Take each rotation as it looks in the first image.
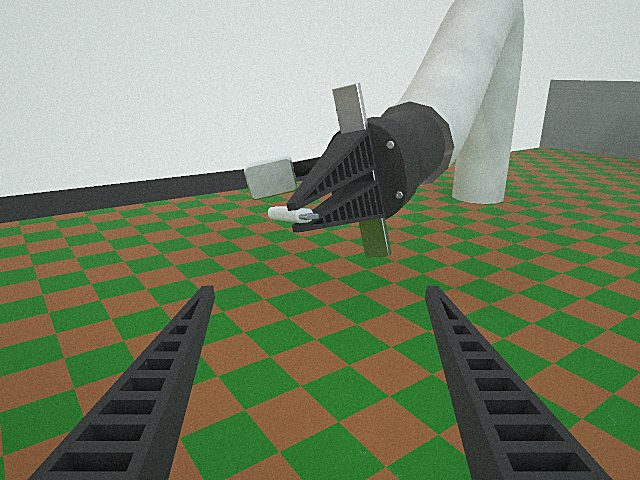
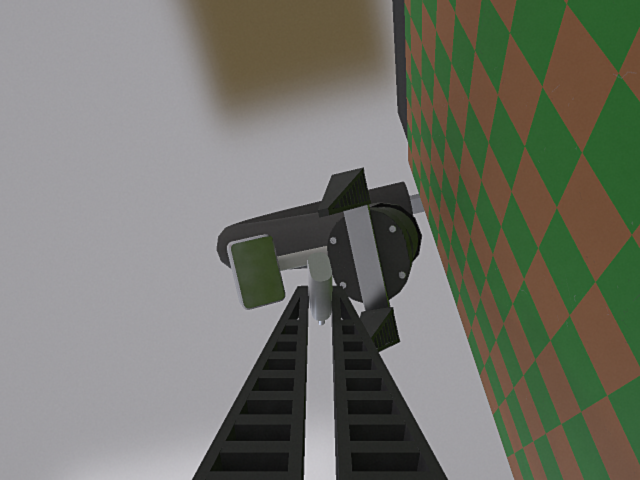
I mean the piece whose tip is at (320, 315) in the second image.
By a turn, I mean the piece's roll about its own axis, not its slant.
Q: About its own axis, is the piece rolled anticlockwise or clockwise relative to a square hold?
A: Clockwise
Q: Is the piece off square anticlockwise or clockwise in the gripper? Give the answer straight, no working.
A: Clockwise
